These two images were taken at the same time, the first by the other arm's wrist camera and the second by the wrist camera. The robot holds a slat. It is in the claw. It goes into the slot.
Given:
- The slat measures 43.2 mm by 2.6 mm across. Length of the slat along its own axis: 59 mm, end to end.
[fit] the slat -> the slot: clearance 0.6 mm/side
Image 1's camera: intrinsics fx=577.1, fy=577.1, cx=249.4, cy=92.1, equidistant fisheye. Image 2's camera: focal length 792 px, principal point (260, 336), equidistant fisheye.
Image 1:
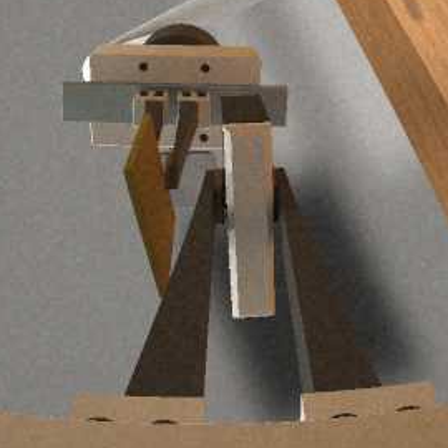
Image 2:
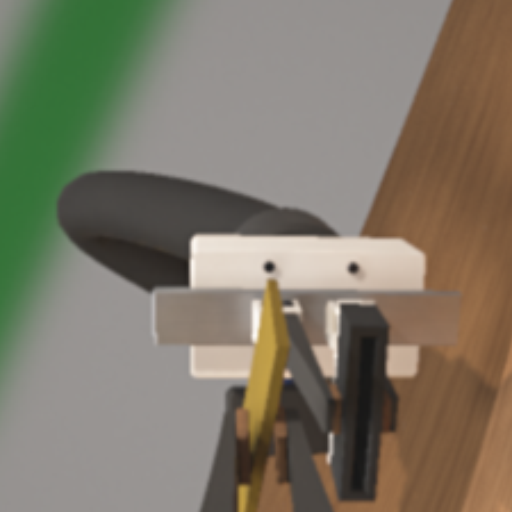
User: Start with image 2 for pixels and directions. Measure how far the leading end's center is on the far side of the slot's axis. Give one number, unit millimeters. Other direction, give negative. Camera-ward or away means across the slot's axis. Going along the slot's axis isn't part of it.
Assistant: -23.1
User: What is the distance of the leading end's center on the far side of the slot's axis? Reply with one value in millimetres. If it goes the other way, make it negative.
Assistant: -23.1
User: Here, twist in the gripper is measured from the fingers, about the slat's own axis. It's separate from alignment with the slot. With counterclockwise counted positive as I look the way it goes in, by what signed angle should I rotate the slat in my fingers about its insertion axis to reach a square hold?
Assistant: 13°
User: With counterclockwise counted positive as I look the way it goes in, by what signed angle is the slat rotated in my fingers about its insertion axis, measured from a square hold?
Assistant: -13°
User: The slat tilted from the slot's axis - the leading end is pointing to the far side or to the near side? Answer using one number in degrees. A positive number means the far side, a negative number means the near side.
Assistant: 0
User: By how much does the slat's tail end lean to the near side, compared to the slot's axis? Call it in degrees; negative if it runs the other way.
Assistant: 0
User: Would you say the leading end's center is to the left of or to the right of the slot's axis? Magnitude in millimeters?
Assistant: left, 23.7 mm
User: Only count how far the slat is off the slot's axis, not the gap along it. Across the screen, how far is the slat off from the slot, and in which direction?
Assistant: 23.7 mm to the left
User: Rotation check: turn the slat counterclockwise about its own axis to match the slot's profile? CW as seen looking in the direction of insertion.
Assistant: yes
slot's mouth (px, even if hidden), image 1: (243, 184)
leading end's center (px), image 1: (145, 238)
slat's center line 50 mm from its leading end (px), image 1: (158, 175)
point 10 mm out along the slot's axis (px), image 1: (241, 171)
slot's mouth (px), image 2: (363, 417)
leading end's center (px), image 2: (257, 359)
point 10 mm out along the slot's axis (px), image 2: (369, 432)
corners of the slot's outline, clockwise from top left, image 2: (361, 337), (376, 338), (364, 491), (351, 491)
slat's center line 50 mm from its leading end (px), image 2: (260, 436)
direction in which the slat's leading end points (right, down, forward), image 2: [-0.02, -0.27, 0.96]
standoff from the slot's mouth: 1.2 mm
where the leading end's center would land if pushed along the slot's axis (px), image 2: (257, 358)
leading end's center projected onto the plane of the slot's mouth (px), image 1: (145, 240)
